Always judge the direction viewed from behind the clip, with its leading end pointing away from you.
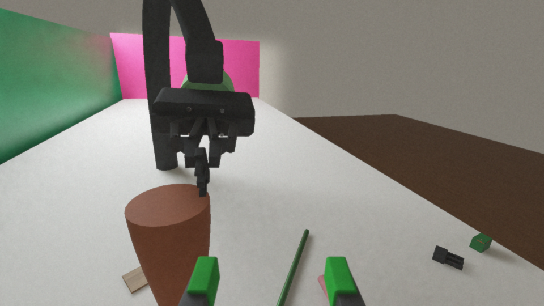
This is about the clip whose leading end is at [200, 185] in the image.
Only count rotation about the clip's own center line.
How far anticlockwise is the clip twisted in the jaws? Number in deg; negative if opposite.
-7
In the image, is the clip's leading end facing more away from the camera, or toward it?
toward
